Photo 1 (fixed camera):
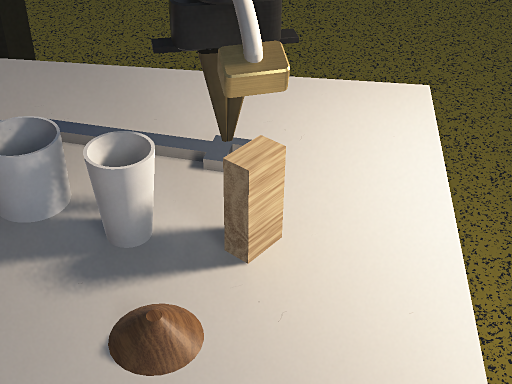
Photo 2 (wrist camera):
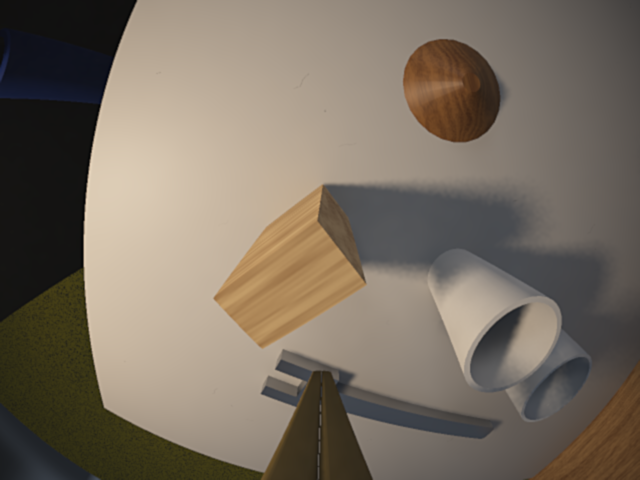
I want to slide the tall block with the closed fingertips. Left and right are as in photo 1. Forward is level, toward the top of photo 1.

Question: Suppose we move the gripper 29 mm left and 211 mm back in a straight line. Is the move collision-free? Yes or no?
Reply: No
